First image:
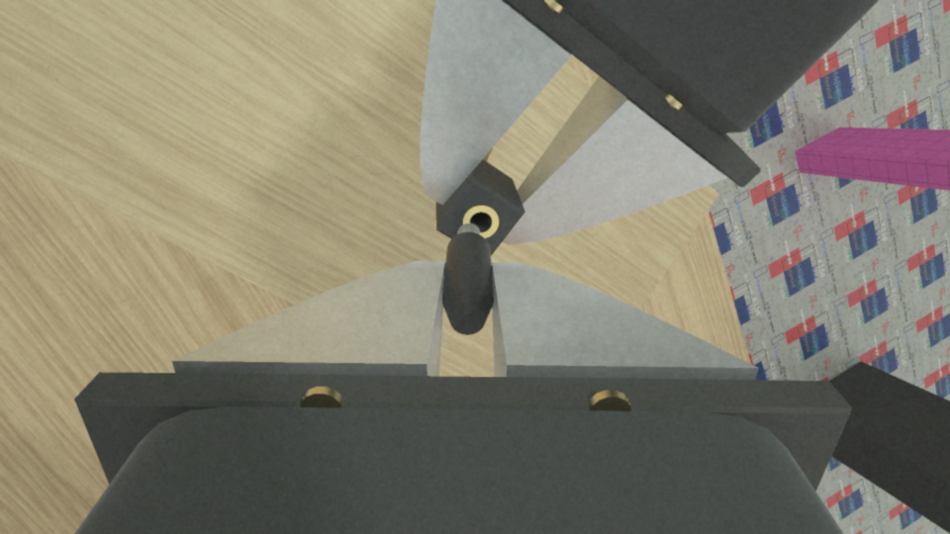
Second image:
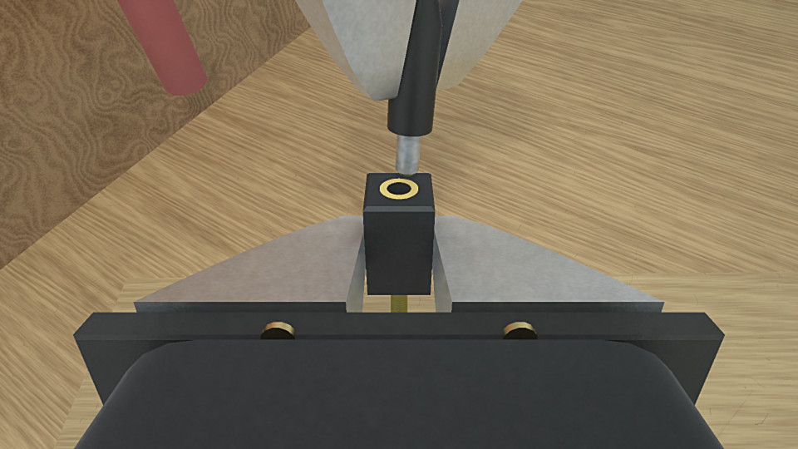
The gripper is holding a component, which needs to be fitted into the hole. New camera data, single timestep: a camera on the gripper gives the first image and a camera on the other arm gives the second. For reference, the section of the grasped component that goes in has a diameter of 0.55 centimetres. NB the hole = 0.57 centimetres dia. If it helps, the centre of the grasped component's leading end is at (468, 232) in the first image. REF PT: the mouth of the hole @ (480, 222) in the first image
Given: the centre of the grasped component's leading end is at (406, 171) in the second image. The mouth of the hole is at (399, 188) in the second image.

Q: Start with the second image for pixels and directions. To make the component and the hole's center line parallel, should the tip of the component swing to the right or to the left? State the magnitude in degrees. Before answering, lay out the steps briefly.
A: Tip at (406, 171)
30 mm back along its center line: (415, 37)
If it were straight, that would be at (408, 38)
The difference has a component of 7.7 px to the right
At about 5.08 px/mm, that's 7.7 / 5.08 = 1.5 mm
Its back end leans asin(1.5 / 30) = 3° that way, so its tip points to the left
Answer: Right, 3°
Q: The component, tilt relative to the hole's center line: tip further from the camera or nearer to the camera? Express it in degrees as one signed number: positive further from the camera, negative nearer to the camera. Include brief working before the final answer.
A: If it were straight, the component would be seen about 60° from end-on
It's seen about 62° from end-on
Its back end leans 62 - 60 = 2° further from the camera, so its tip points nearer to the camera
Answer: -2
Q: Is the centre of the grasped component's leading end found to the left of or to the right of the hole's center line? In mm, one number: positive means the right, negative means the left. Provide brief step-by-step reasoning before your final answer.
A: Tip at (406, 171), hole at (399, 188)
Gap along the axis ≈ 2.7 mm
Pushed straight in, it lands at (406, 182)
Its miss has a component of 7.6 px to the right
Scale that way ≈ 4.26 px/mm
Offset = 7.6 / 4.26 = 1.8 mm
Answer: 1.8
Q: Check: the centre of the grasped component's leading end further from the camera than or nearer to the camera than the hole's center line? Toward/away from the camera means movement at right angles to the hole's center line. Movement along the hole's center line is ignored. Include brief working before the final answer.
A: The second image: tip at (406, 171), hole at (399, 188)
The first image: tip at (468, 232), hole at (480, 222)
Let g be the gap along the axis, d the offset away from the second image's camera, and s the offset to the right in the second image
s ≈ 1.8 mm
In the second image it looks 3.9 mm out along the axis: 0.85 g + 0.53 d - 0.01 s = 3.9
In the first image it looks -3.3 mm across the axis (right is positive): -0.72 d - 0.7 s = -3.3
Solving: g = 2.8 mm, d = 2.8 mm
Answer: Further
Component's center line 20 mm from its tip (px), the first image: (468, 270)
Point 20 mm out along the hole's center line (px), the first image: (487, 258)
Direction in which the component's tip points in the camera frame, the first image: [0.00, -0.47, 0.88]
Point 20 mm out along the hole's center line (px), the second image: (399, 106)
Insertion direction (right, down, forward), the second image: [0.00, 0.81, 0.59]
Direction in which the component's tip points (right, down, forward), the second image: [-0.05, 0.83, 0.56]
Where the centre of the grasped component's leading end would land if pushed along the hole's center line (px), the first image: (468, 227)
